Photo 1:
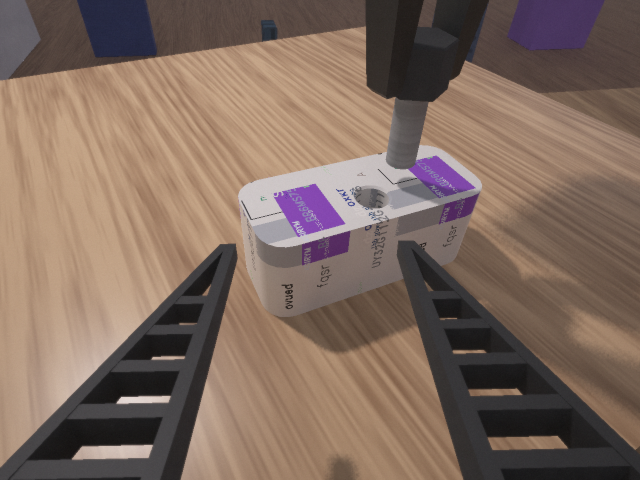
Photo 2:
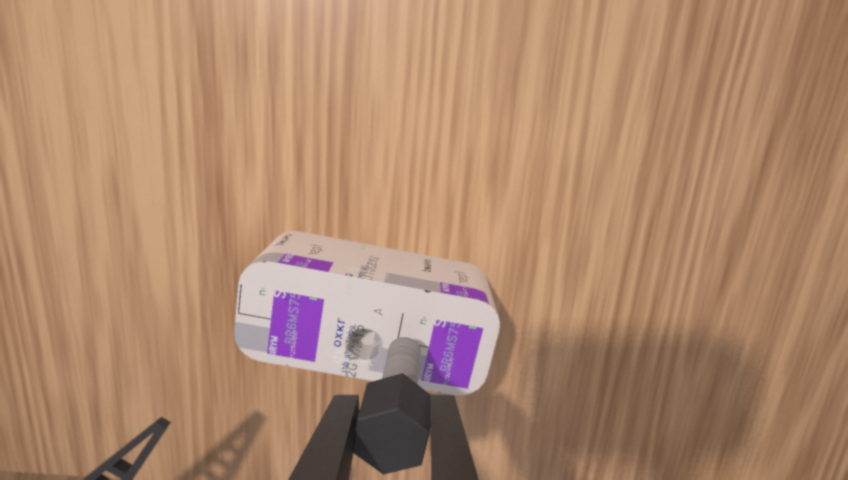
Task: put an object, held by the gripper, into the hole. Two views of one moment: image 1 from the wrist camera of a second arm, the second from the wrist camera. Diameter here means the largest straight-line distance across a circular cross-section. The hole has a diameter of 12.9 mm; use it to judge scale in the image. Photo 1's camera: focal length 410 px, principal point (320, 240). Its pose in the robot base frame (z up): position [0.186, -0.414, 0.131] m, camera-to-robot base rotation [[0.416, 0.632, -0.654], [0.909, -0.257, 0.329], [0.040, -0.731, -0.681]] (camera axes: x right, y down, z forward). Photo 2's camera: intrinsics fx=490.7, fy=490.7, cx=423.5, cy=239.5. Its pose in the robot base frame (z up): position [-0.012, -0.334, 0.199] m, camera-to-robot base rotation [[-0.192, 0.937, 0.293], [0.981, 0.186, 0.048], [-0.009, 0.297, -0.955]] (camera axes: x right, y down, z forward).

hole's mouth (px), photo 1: (372, 196)
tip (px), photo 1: (400, 160)
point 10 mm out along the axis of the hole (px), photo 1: (376, 174)
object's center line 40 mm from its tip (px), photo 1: (420, 54)
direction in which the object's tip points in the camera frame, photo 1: [-0.02, 0.71, 0.71]
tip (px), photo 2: (404, 351)
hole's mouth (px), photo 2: (364, 345)
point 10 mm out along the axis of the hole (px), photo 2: (360, 360)
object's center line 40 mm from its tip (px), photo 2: (392, 429)
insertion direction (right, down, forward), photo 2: [0.01, -0.30, 0.95]
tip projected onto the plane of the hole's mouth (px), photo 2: (405, 338)
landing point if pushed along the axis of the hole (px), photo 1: (396, 180)

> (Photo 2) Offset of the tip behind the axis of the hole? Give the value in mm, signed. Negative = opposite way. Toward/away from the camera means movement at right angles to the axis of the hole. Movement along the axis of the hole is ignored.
-6

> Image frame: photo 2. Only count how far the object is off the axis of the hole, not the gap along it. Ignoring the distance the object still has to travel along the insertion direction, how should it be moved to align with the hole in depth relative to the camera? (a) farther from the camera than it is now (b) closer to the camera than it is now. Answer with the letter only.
a

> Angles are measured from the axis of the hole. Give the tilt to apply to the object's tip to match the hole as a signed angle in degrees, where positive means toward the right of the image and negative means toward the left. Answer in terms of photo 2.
-2°

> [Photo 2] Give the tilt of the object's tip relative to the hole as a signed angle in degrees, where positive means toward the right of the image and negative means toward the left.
+2°

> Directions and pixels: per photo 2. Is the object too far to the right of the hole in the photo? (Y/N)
Y

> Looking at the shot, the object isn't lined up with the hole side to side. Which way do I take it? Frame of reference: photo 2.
Left

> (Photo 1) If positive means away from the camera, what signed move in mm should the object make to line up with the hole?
-13 mm

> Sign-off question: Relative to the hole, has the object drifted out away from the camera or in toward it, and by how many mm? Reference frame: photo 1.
Out away from the camera, 13 mm
